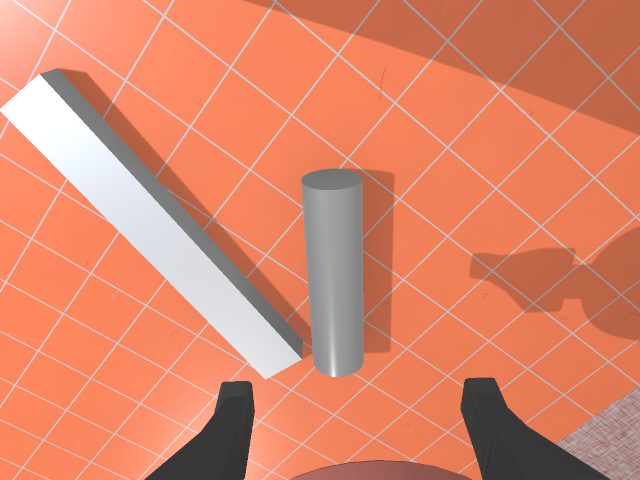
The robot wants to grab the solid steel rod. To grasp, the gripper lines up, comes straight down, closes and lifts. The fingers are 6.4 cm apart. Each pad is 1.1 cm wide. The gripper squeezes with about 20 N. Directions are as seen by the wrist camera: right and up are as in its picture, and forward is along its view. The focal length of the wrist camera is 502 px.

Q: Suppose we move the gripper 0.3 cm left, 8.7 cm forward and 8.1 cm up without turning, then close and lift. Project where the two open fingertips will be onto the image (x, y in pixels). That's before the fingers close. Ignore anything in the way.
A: [271, 172] and [405, 170]

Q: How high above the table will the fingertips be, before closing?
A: 0.9 cm

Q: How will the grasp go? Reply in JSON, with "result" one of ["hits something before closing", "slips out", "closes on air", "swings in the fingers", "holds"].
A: {"result": "swings in the fingers"}
